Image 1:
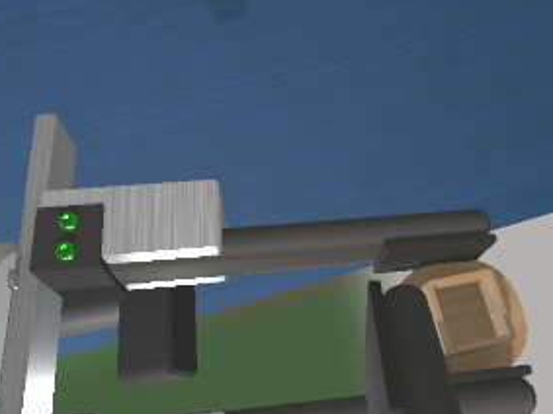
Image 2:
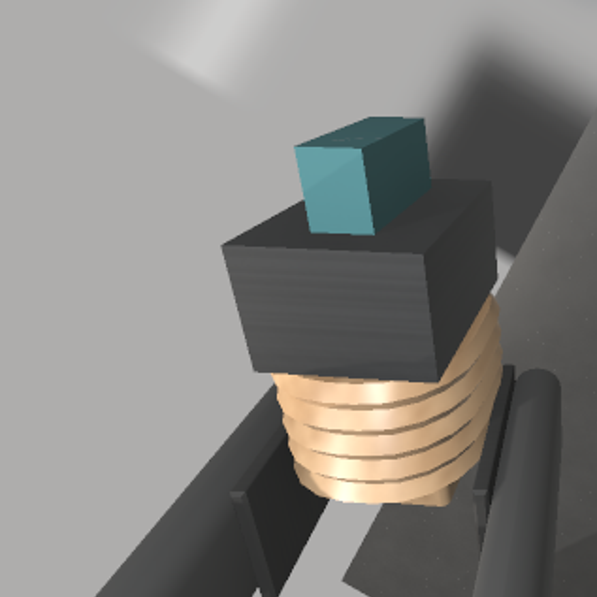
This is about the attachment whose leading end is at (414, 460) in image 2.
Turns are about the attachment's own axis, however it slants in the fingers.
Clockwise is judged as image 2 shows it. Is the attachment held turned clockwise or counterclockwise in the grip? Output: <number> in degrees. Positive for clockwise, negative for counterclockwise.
6
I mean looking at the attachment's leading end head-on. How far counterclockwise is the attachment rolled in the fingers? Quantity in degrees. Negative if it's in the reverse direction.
6
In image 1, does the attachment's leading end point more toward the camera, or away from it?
toward
